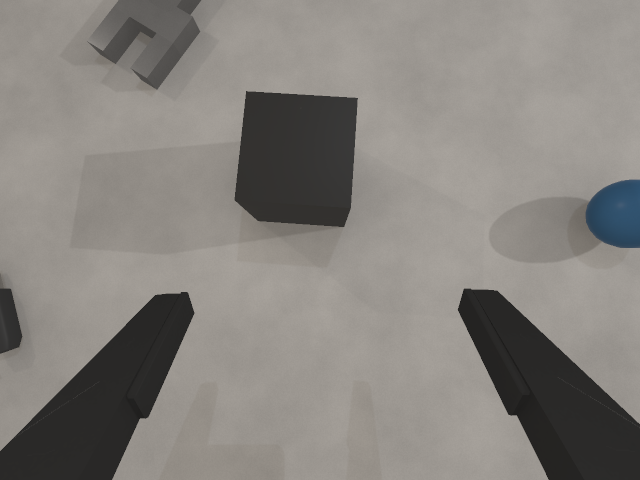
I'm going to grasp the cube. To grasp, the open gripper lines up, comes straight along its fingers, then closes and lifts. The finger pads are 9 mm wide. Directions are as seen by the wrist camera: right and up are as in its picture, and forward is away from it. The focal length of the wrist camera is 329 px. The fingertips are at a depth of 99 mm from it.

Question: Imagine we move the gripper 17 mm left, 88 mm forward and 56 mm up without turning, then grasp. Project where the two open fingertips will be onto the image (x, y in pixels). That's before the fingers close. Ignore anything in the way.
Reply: (221, 175) and (364, 172)

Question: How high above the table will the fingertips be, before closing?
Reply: 36 mm

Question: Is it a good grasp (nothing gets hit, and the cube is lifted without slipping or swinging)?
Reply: Yes.

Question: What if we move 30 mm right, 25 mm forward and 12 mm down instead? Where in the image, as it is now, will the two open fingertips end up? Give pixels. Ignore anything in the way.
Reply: (296, 321) and (510, 319)

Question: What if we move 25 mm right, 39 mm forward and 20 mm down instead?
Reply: (286, 331) and (479, 329)

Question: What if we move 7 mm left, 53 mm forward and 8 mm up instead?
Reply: (220, 263) and (395, 260)

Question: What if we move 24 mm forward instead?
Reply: (216, 290) and (432, 287)

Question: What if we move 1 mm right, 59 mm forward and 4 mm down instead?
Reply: (241, 287) and (410, 285)

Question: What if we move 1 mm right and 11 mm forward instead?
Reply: (207, 295) and (448, 292)

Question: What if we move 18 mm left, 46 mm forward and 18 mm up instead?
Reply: (192, 241) and (375, 239)
